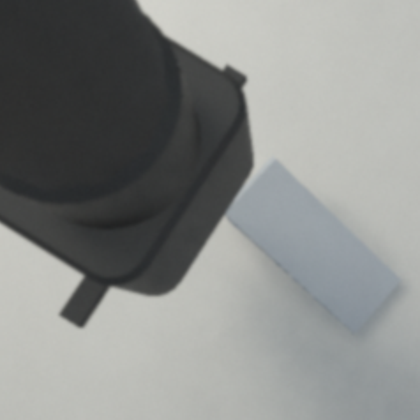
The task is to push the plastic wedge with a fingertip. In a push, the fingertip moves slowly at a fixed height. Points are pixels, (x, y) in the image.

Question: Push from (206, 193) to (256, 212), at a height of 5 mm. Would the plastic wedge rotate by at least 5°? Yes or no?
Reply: No
